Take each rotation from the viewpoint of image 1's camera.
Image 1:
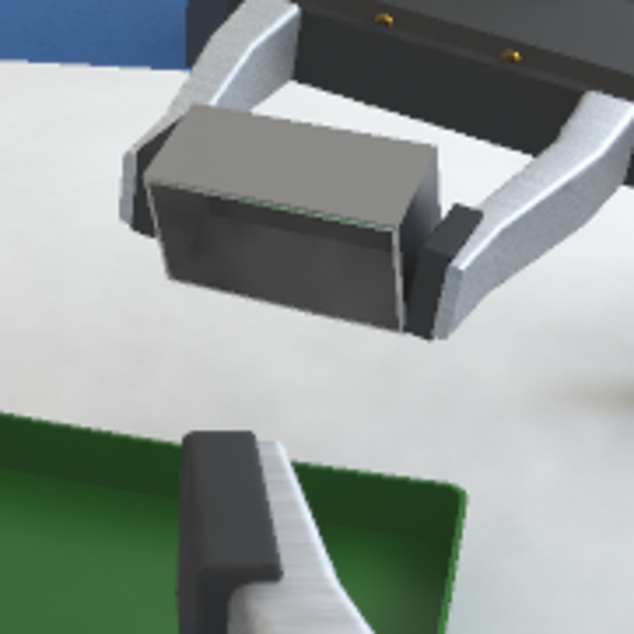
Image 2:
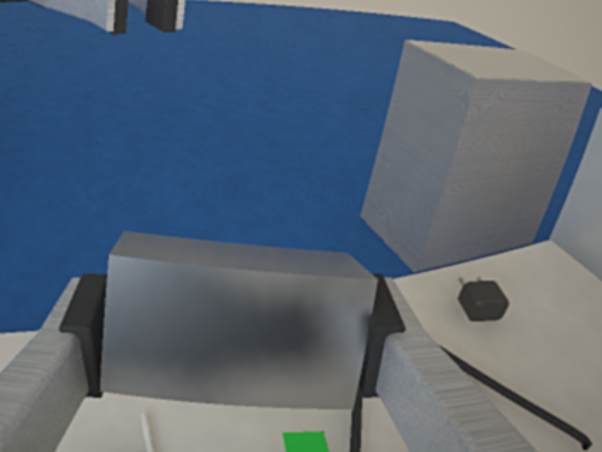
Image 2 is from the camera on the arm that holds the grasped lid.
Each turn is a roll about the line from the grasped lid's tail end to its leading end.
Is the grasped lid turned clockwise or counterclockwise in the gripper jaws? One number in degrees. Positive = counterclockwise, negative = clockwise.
+7
